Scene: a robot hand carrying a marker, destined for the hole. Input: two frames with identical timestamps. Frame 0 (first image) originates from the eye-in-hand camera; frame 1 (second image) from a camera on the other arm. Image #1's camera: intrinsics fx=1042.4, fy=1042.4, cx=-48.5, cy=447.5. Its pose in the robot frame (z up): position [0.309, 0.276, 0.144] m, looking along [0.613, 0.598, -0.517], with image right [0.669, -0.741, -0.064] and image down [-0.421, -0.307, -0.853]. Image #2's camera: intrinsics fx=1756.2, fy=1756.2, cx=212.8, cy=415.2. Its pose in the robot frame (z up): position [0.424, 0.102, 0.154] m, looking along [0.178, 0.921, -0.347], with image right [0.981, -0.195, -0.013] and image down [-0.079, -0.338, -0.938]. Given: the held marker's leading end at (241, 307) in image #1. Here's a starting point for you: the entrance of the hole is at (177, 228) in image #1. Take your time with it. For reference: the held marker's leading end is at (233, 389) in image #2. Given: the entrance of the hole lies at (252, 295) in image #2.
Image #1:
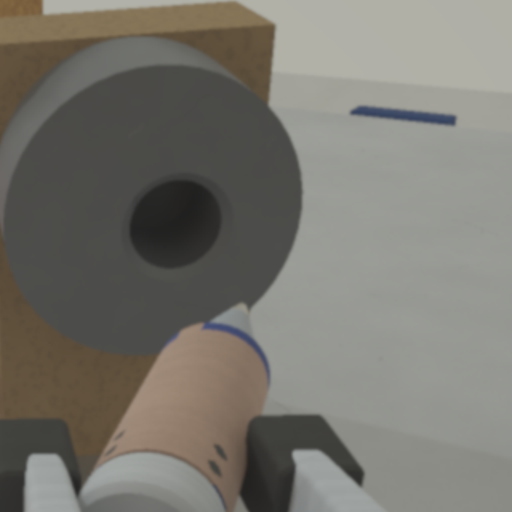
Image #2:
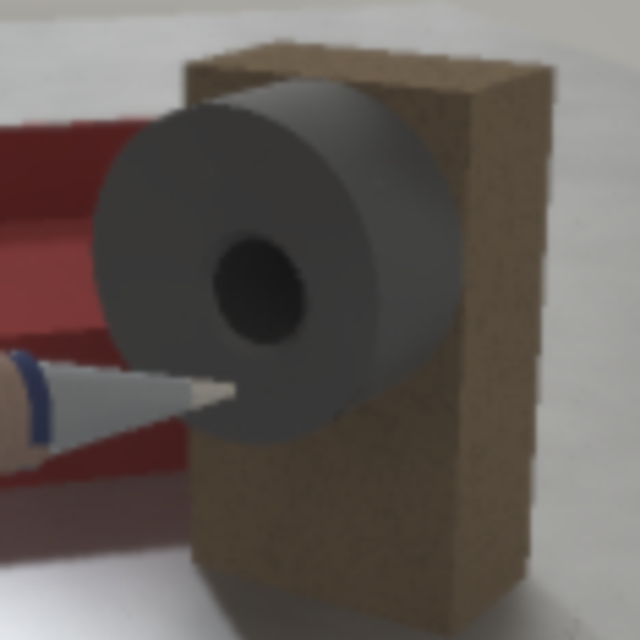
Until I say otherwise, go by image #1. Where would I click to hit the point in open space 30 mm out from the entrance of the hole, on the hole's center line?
(213, 285)
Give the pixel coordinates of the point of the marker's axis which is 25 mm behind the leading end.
(223, 351)
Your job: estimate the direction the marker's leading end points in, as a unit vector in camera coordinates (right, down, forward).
[0.36, -0.41, 0.84]
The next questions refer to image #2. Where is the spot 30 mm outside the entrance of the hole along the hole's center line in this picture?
(144, 340)
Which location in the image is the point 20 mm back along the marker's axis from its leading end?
(125, 400)
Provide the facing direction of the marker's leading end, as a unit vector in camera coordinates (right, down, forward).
[0.84, -0.09, 0.54]
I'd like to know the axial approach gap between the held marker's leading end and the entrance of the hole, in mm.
18.6
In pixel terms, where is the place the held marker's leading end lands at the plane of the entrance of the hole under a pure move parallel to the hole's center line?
(295, 359)
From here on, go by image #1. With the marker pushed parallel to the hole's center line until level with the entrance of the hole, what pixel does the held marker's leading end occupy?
(217, 271)
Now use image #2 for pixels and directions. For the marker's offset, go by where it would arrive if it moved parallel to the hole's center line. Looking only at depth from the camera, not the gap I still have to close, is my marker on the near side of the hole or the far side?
It's on the near side.
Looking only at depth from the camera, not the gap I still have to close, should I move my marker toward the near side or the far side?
Toward the far side.
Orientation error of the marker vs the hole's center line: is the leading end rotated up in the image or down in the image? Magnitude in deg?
16° down
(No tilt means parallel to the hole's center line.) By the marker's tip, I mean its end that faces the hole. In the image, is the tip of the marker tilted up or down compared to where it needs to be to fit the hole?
down
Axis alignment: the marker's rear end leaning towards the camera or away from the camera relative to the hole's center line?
away
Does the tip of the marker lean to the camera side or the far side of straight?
It leans to the camera side, by 16°.
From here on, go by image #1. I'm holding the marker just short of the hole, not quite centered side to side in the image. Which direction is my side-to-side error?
Rightward.
